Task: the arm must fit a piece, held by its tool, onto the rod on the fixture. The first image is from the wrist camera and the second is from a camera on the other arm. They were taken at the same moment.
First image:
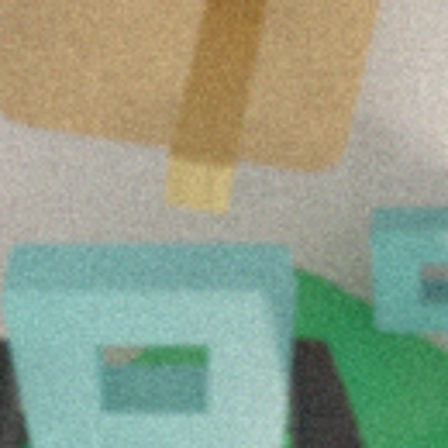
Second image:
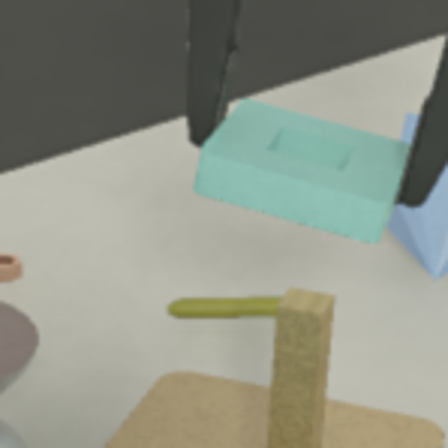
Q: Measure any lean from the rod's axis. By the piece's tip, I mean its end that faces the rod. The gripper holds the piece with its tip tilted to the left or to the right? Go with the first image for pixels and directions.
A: The tip is tilted to the left.
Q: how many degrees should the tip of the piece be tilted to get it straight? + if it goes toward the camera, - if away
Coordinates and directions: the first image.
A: +3.4°
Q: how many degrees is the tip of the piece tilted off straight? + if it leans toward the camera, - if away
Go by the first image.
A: -3.4°
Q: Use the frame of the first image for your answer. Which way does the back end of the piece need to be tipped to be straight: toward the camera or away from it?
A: The back end needs to be tipped away from the camera.
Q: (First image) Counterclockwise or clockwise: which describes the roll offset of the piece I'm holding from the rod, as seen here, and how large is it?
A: Counterclockwise, 4.6°.
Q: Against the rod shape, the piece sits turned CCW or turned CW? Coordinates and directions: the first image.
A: CCW
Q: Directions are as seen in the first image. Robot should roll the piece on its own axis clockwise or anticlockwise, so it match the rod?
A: clockwise
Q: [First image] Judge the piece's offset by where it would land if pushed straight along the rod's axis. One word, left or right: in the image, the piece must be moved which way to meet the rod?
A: right
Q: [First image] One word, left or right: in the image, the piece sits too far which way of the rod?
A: left
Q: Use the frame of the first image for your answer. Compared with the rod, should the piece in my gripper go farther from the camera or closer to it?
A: It should go closer to the camera.
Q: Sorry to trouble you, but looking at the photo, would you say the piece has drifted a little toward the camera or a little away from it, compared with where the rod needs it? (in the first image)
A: away
